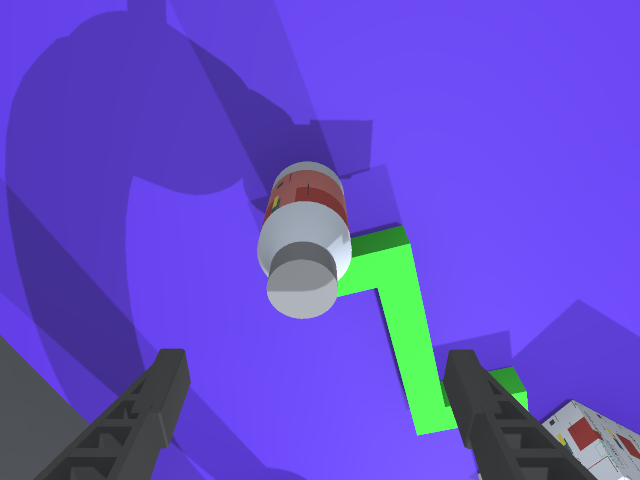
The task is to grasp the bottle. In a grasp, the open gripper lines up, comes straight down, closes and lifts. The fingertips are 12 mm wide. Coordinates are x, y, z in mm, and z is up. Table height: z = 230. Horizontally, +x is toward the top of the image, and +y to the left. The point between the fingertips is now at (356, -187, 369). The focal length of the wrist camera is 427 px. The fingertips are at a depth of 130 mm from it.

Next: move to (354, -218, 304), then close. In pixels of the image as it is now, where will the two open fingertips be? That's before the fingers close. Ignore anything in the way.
(300, 259) and (476, 260)

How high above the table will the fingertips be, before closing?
74 mm

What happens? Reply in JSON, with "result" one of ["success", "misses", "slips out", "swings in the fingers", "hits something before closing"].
{"result": "hits something before closing"}
